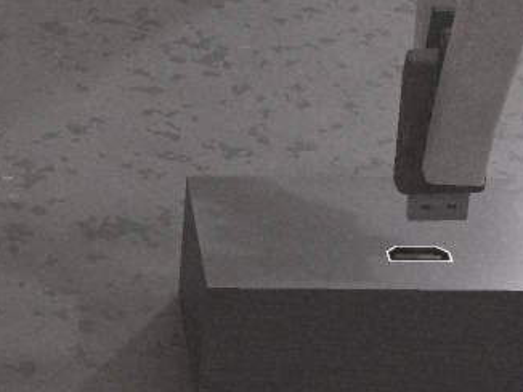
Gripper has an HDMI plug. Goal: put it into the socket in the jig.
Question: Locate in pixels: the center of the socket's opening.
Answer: x=418, y=253
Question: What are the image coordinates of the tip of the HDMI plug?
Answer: x=435, y=215
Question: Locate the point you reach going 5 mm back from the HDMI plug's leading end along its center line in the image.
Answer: x=437, y=198
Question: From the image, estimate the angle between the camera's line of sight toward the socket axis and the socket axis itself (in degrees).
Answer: 54
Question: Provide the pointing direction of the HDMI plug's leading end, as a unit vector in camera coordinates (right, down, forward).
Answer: [0.05, 0.88, 0.48]
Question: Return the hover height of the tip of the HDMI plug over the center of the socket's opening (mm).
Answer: 12
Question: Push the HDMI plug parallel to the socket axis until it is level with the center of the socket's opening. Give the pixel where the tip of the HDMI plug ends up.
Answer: x=429, y=256
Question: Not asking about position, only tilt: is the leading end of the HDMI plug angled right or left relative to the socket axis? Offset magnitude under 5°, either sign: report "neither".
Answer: neither
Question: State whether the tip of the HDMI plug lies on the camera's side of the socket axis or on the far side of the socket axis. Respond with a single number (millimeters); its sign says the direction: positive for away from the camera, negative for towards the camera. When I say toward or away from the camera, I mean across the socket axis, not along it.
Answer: 0
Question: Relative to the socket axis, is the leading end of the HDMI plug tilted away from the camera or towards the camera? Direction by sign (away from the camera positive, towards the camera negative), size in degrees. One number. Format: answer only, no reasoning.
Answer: 2
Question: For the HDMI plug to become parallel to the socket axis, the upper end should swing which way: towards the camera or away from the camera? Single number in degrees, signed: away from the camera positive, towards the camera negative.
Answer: 2
